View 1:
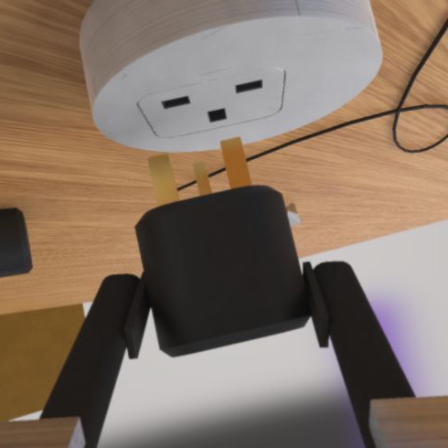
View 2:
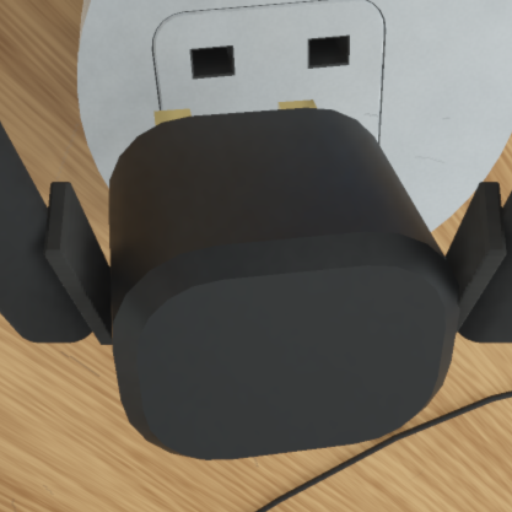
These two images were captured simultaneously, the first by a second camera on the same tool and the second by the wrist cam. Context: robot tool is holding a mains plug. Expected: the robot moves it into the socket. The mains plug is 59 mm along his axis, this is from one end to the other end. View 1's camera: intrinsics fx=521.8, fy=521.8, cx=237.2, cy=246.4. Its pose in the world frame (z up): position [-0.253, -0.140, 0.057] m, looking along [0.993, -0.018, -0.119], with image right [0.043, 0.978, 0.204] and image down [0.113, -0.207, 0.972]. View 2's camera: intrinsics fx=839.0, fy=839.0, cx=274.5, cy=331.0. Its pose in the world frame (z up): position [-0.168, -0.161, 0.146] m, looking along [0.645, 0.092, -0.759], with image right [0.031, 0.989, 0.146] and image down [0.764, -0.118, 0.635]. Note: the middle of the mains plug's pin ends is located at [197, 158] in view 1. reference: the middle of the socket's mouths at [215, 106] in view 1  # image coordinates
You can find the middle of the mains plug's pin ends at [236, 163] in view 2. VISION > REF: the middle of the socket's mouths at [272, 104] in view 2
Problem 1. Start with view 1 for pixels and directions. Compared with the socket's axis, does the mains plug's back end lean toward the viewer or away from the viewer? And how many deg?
1 degree toward
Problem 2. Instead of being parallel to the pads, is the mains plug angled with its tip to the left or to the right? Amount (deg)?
10 degrees left
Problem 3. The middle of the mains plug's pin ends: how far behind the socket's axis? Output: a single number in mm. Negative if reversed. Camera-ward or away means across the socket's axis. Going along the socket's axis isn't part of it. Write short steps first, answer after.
View 1: tip at [197, 158], socket at [215, 106]
View 2: tip at [236, 163], socket at [272, 104]
Let g be the gap along the axis, d the offset away from view 1's camera, and s the offset to the right in view 1
s ≈ -8.8 mm
In view 1 it looks 14.3 mm out along the axis: 0.93 g + 0.37 d + 0.01 s = 14.3
In view 2 it looks 7.6 mm out along the axis: 0.44 g + 0.86 d + 0.27 s = 7.6
Solving: g = 13.6 mm, d = 4.6 mm
Answer: 4.6
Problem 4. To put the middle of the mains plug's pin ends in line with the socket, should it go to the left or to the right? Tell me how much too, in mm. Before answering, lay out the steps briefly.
Tip at [197, 158], socket at [215, 106]
Gap along the axis ≈ 13.6 mm
Pushed straight in, it lands at [189, 117]
Its miss has a component of 27.8 px to the left
Scale that way ≈ 3.15 px/mm
Offset = 27.8 / 3.15 = 8.8 mm
Answer: 8.8 mm right
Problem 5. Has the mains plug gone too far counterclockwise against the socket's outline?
No
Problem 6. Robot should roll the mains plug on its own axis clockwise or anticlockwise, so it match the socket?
anticlockwise
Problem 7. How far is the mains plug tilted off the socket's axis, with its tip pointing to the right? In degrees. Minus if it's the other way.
-1
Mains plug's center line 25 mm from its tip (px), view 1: [214, 233]
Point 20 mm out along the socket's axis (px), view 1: [228, 167]
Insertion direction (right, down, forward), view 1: [-0.20, -0.97, 0.12]
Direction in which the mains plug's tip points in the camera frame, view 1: [-0.22, -0.96, 0.14]
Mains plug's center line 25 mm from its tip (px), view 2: [256, 234]
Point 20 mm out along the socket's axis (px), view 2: [289, 153]
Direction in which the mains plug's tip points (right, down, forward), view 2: [-0.17, -0.62, 0.77]
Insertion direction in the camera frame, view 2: [-0.15, -0.63, 0.76]
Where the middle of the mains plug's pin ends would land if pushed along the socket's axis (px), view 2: [228, 130]
